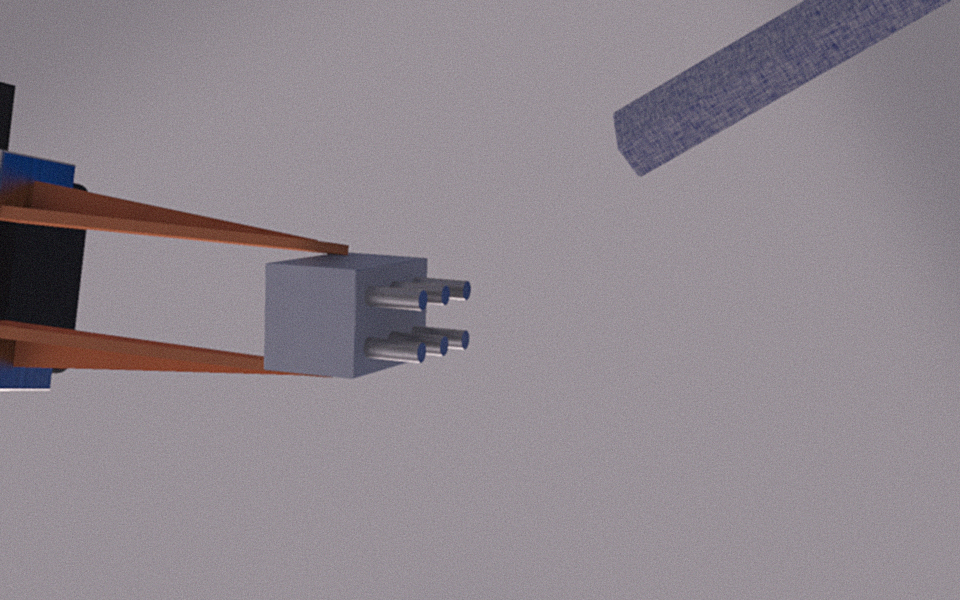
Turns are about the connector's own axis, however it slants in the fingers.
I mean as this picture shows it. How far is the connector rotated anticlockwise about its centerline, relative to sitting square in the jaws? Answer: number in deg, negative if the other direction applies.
8.5
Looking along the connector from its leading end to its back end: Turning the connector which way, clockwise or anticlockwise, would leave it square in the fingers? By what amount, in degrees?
clockwise, 8.5°
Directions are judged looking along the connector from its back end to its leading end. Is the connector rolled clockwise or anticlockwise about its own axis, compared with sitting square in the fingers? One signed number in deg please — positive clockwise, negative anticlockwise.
8.5
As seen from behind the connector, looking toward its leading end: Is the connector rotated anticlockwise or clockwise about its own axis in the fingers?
clockwise
